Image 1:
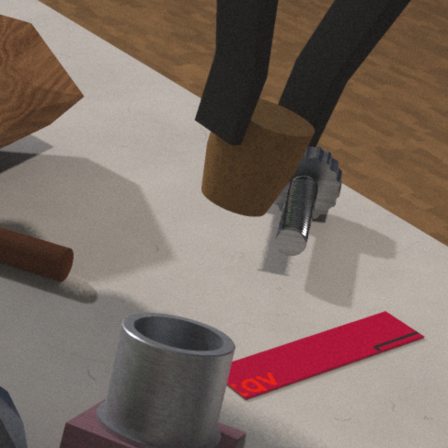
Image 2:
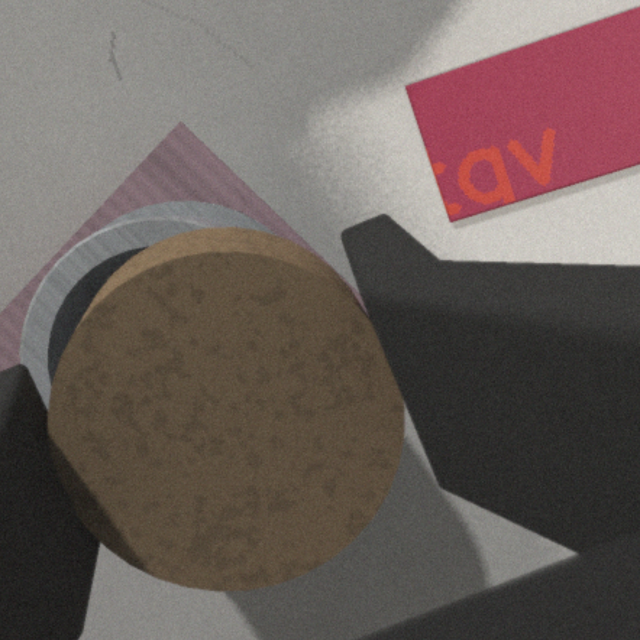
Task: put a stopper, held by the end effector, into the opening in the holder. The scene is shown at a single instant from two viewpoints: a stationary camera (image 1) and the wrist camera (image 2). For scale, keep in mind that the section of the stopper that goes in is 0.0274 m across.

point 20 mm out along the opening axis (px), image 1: (192, 271)

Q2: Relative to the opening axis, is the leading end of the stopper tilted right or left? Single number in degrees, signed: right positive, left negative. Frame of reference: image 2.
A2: -4.5

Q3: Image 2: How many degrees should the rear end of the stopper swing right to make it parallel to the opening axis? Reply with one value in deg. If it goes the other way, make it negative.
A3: -4.5
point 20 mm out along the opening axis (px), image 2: (140, 376)
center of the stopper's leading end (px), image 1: (233, 200)
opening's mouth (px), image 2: (160, 360)
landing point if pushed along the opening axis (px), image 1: (204, 328)

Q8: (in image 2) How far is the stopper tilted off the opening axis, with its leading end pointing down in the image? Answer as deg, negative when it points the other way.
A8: -10.3
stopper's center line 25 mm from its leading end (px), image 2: (226, 412)
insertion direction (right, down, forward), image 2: [0.08, -0.10, 0.99]
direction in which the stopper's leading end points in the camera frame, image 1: [-0.28, 0.87, 0.39]
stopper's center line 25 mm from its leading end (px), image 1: (263, 126)
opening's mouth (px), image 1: (178, 333)
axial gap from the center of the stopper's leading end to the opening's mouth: 41.9 mm
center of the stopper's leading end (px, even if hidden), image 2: (225, 337)
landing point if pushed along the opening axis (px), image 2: (251, 311)

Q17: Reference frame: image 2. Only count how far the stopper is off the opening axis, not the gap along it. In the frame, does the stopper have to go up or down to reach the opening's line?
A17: It has to go down in the frame.

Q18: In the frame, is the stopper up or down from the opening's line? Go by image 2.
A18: It's up from the line in the frame.

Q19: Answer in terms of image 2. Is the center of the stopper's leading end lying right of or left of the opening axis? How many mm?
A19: right, 11.1 mm

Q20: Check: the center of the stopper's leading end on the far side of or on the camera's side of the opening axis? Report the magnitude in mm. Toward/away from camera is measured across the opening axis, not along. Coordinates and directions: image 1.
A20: far side, 10.2 mm

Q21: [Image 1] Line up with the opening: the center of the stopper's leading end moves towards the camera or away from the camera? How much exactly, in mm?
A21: towards, 10.2 mm
